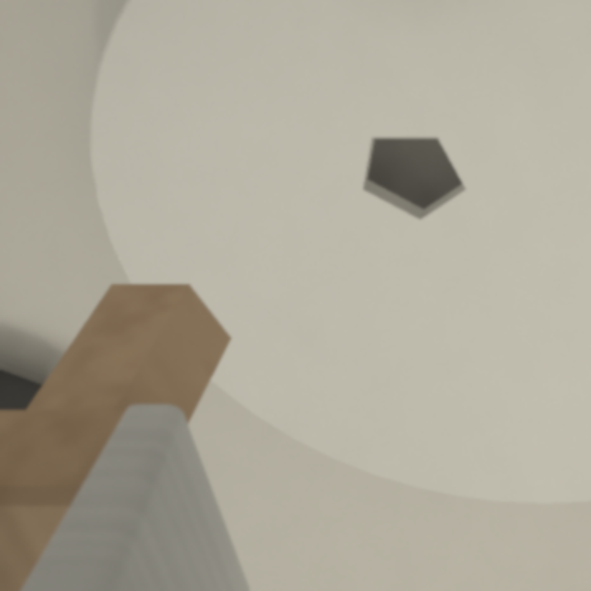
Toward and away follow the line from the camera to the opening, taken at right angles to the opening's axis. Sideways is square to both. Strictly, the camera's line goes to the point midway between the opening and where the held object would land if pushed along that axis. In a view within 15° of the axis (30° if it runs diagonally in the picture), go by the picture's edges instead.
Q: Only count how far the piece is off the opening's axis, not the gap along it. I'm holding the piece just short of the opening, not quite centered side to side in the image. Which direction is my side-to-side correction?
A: Rightward.
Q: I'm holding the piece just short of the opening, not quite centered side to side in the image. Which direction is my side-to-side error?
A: Leftward.
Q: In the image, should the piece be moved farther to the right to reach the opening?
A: Yes
